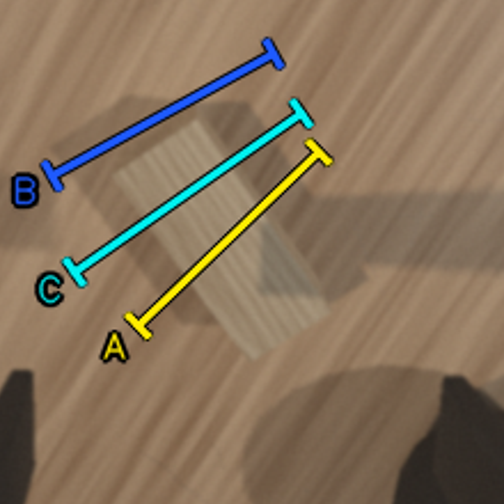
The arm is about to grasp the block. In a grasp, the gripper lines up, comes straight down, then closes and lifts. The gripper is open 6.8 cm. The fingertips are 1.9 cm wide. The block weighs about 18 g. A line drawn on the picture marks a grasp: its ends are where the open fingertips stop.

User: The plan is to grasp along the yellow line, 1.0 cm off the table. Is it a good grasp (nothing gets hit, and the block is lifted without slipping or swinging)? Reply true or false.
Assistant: true
